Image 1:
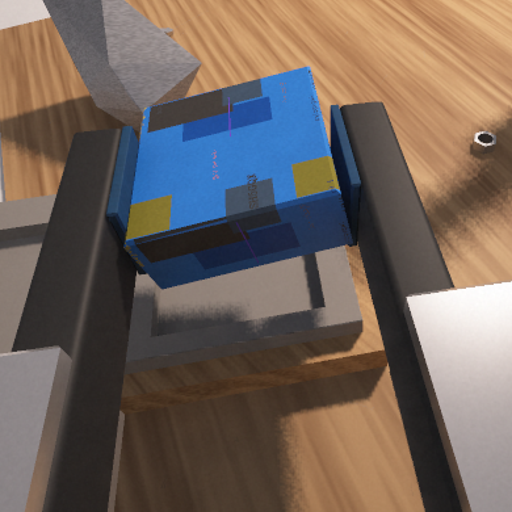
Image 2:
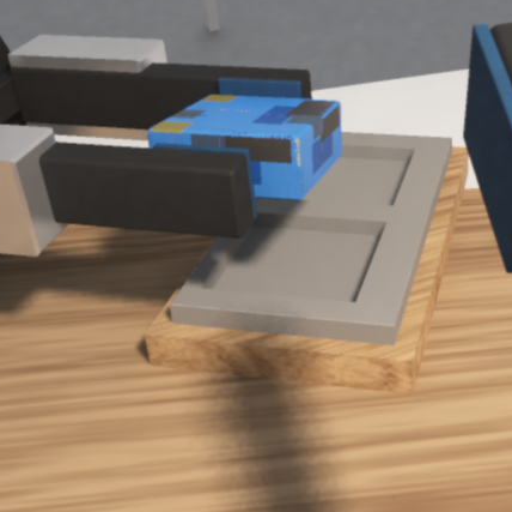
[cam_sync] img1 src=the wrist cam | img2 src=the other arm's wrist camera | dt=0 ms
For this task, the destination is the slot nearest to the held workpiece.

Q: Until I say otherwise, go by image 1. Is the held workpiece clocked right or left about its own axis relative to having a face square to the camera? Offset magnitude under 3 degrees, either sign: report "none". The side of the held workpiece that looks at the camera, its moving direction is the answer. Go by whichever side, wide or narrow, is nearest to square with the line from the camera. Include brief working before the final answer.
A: Across its leading end, its midline runs from (171, 216) to (333, 175)
Square to the camera, that would run from (173, 232) to (327, 161)
So it's rolled about 15° left
Answer: Left

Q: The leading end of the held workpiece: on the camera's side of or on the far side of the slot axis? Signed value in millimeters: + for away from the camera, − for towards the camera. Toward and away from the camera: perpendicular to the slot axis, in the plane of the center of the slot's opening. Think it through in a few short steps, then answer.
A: Image 1: leading end at (252, 196), slot at (235, 251)
Image 2: leading end at (253, 173), slot at (299, 253)
Let g be the gap along the axis, d the offset away from image 1's camera, and s the offset to the right in image 1
s ≈ 9.3 mm
In image 1 it looks 13.2 mm out along the axis: 0.61 g + 0.79 d - 0.04 s = 13.2
In image 2 it looks 27.6 mm out along the axis: 0.86 g - 0.09 d - 0.51 s = 27.6
Solving: g = 36.5 mm, d = -11.0 mm
Answer: -11.0

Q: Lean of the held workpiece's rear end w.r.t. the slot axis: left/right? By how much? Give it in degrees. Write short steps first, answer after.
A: Leading end at (252, 196)
20 mm back along its center line: (227, 143)
If it were straight, that would be at (239, 141)
The difference has a component of 12.2 px left
At about 4.15 px/mm, that's 12.2 / 4.15 = 2.9 mm
Its rear end leans asin(2.9 / 20) = 8° that way, so its leading end points right
Answer: Left, 8 degrees

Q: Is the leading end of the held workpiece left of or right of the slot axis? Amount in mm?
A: Right, 9.3 mm

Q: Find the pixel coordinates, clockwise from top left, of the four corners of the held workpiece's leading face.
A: (175, 159), (321, 122), (349, 243), (166, 287)

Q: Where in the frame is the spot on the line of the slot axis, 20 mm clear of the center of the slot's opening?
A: (223, 214)

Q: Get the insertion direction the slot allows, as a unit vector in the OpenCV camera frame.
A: [0.04, 0.66, 0.75]

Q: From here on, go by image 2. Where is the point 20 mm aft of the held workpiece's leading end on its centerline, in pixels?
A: (250, 113)

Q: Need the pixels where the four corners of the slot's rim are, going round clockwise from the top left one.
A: (252, 212), (386, 221), (355, 302), (200, 288)

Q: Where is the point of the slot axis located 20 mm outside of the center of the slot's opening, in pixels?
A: (294, 204)

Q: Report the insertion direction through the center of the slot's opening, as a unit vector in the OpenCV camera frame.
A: [0.03, 0.88, 0.48]

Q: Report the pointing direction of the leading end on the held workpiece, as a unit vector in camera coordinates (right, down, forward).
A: [0.00, 0.94, 0.35]

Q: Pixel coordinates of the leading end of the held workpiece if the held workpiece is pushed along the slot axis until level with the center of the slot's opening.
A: (264, 267)

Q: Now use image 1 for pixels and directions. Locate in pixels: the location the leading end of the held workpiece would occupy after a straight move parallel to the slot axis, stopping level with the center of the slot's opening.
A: (269, 269)
